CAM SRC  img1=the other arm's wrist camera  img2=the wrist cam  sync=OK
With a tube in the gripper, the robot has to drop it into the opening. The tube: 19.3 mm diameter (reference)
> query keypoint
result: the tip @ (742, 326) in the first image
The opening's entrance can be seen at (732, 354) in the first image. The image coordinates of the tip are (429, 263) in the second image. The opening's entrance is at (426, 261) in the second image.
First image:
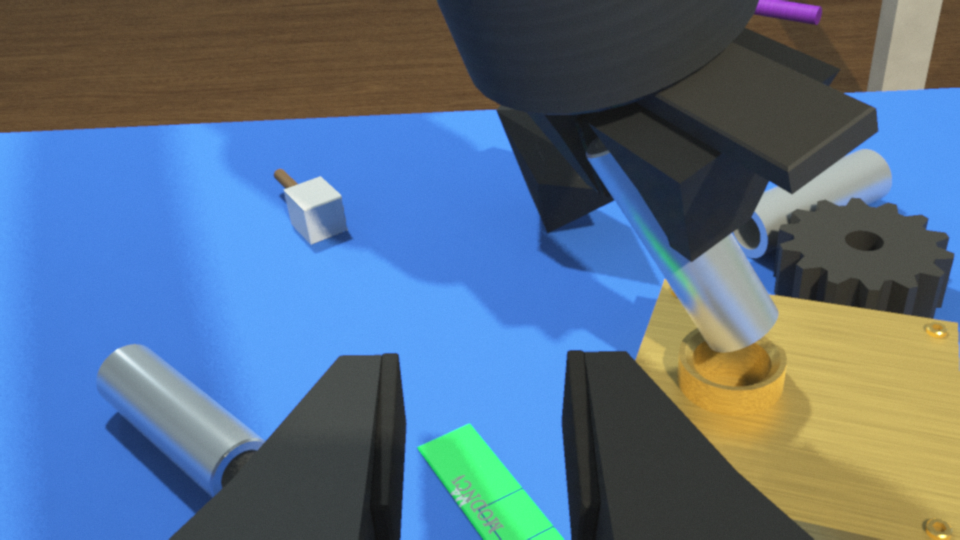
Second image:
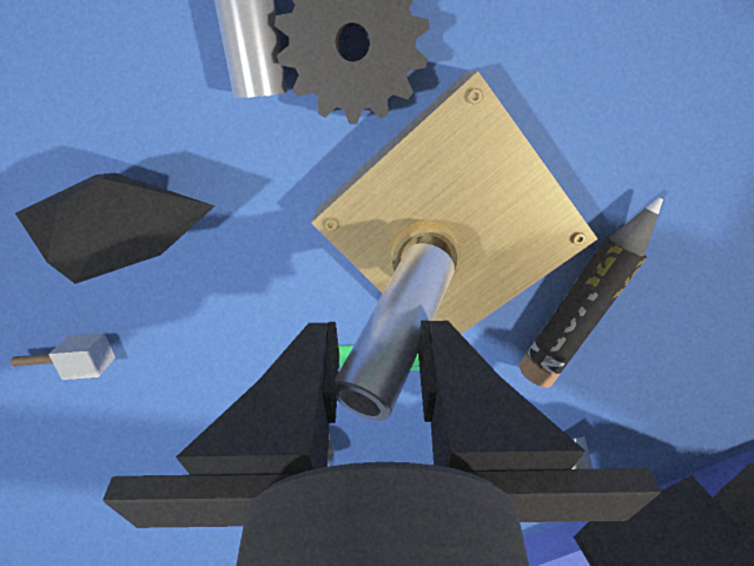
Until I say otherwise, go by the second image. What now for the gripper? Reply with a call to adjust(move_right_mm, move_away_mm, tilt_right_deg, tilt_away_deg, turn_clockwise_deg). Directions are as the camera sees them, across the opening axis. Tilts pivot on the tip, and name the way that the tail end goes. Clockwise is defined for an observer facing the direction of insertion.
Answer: adjust(-0.6, 2.5, 29, -14, 0)
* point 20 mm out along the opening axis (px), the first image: (738, 292)
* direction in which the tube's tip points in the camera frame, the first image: [0.56, 0.77, 0.30]
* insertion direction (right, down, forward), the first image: [0.07, 0.81, 0.58]
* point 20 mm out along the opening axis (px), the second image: (432, 284)
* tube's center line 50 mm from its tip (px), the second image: (374, 373)
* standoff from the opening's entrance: 8 mm
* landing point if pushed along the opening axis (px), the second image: (426, 254)
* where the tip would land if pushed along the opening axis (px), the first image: (740, 351)
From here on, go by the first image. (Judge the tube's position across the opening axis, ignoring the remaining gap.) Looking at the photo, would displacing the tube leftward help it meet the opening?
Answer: Yes
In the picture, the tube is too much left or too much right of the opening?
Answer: Too much right
